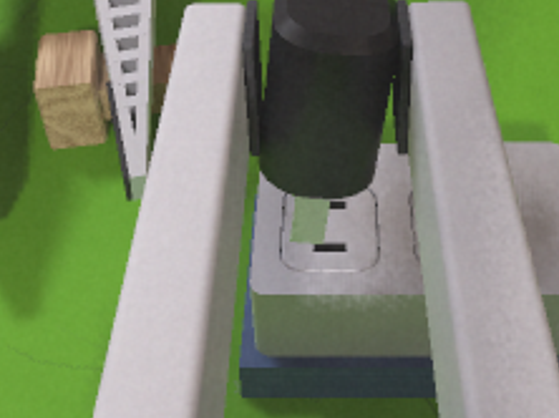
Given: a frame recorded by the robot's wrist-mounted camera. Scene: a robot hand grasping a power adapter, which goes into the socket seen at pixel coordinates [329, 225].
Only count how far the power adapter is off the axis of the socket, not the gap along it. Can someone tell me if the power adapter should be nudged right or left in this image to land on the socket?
It should be nudged right.

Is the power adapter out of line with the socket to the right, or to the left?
left

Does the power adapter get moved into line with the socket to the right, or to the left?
right

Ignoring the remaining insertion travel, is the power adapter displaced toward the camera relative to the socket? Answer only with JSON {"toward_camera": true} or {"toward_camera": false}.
{"toward_camera": true}

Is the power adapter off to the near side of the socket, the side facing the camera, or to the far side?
near

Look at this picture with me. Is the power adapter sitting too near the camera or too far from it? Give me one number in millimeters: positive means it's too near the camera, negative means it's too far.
+16 mm

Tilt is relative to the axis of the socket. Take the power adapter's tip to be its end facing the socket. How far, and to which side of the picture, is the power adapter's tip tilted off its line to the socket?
7° to the left

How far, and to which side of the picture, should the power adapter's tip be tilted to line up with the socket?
7° to the right

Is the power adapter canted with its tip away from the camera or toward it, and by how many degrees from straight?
Tip toward the camera, 3°
